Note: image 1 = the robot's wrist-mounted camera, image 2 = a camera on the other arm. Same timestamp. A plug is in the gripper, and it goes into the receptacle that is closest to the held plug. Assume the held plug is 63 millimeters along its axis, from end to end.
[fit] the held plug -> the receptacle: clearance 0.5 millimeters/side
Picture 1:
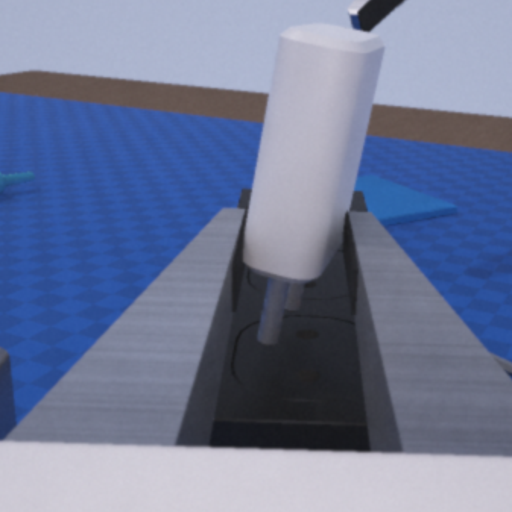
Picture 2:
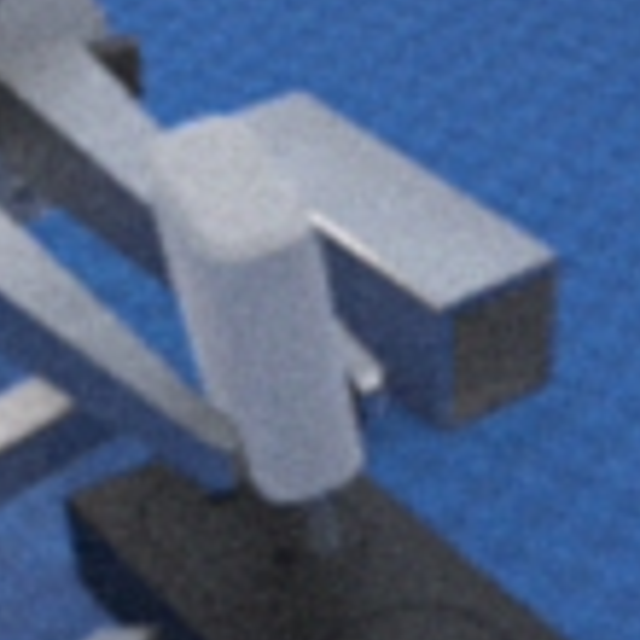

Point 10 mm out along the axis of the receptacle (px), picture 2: (249, 478)
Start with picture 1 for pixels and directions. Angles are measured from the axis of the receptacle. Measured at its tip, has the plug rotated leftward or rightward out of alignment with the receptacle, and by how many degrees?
Leftward, 9°
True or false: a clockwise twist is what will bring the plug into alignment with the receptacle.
False
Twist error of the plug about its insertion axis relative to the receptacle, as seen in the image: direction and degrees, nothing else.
clockwise 14°
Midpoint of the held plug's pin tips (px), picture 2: (302, 509)
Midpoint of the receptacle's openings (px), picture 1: (307, 353)
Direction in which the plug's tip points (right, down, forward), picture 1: [-0.18, 0.93, 0.33]
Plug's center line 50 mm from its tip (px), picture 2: (240, 256)
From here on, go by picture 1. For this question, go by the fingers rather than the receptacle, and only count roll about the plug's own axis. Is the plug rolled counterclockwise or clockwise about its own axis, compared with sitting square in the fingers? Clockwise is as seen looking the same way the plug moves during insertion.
Clockwise
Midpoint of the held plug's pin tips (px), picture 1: (279, 324)
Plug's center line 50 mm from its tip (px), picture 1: (324, 98)
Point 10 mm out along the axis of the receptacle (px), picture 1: (308, 310)
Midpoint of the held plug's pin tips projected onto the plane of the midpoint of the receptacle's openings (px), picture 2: (303, 528)
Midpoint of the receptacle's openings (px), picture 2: (253, 526)
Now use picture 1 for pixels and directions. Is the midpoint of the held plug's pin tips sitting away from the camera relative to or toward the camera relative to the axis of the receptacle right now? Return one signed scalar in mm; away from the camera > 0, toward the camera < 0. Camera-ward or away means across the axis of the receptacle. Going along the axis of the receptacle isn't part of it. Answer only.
6
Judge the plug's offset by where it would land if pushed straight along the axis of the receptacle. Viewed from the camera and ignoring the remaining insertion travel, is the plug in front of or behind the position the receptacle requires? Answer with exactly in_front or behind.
behind
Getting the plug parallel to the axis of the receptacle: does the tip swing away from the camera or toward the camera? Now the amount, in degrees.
Toward, 1°
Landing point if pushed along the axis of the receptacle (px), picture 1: (278, 341)
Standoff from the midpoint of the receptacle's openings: 4 mm
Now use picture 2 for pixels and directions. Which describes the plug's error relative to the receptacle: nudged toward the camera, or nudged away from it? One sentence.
It's nudged toward the camera.
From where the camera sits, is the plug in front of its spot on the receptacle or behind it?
in front
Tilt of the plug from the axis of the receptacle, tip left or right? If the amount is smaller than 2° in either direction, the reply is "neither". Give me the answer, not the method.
Right
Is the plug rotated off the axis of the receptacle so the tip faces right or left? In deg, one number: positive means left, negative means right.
-8
